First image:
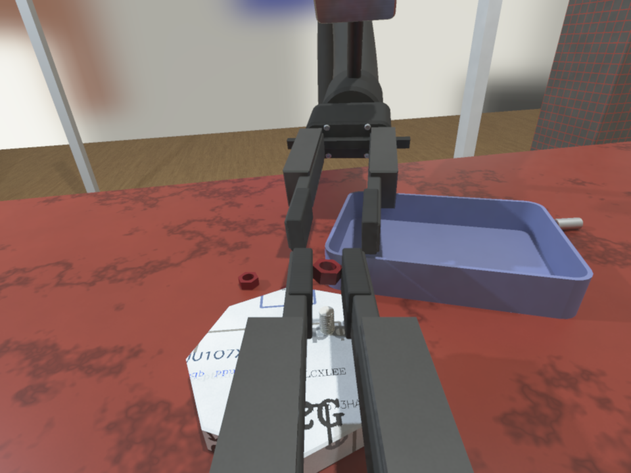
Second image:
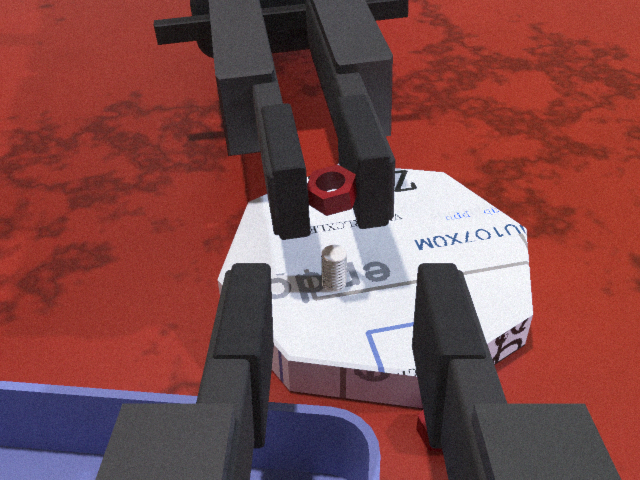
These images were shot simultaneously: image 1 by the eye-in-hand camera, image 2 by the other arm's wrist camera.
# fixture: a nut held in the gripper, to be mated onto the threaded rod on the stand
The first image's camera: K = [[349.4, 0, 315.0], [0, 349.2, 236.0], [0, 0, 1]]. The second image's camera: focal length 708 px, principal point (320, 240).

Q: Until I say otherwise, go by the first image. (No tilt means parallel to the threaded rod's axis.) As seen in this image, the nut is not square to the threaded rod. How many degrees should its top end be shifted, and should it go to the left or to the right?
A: 8 degrees, to the left
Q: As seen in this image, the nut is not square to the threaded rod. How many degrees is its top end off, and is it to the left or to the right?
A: 8 degrees, to the right
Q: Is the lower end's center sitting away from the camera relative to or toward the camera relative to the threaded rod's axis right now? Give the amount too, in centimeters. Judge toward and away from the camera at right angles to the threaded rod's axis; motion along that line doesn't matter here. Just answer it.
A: 0.00 cm
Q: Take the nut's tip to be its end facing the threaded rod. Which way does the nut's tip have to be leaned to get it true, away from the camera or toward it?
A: Away
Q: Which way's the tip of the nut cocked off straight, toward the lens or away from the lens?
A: Toward
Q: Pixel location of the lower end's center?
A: (326, 277)
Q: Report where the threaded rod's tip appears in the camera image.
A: (326, 310)
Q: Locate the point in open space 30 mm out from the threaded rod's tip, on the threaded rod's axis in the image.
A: (325, 261)
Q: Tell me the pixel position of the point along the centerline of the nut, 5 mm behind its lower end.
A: (327, 269)
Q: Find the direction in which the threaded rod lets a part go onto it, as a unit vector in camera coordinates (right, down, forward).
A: [0.04, 0.88, 0.48]
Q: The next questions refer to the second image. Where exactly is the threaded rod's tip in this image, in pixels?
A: (334, 252)
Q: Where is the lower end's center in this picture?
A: (333, 199)
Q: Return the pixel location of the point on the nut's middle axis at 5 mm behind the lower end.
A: (331, 186)
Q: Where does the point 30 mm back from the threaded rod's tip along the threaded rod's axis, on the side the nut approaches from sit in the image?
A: (334, 171)
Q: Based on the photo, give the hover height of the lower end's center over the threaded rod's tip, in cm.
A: 2.05 cm
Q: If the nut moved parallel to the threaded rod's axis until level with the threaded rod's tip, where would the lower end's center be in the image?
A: (333, 252)
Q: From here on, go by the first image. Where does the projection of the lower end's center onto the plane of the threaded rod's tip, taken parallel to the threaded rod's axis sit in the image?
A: (326, 310)
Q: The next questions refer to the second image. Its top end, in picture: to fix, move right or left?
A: right
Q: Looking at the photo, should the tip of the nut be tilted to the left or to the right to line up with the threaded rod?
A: To the left.
